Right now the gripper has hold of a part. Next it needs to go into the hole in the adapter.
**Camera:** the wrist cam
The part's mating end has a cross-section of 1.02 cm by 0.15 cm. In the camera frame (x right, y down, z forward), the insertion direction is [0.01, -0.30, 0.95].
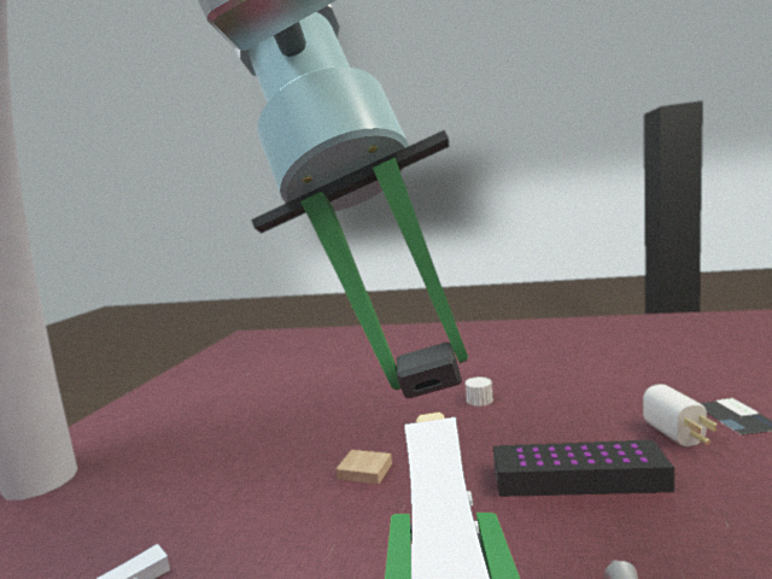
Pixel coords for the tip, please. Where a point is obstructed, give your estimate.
(429, 415)
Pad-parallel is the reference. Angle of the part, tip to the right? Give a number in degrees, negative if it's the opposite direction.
0.0
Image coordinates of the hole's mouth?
(426, 384)
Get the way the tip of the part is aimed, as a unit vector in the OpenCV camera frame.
[0.02, -0.29, 0.96]
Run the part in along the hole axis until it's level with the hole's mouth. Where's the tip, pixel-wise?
(425, 378)
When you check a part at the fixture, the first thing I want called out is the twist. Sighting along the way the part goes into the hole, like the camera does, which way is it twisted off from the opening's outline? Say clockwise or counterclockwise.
clockwise
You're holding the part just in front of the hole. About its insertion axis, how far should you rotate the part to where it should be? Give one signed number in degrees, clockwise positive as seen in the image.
-8.1°
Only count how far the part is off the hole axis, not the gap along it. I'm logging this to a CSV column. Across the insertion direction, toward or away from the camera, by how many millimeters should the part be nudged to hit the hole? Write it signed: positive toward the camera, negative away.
-3
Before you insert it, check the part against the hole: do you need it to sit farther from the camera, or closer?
Farther
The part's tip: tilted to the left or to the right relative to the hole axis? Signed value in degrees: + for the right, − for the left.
0.1
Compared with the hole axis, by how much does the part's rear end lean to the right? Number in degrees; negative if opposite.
-0.1
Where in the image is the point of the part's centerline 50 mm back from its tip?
(441, 511)
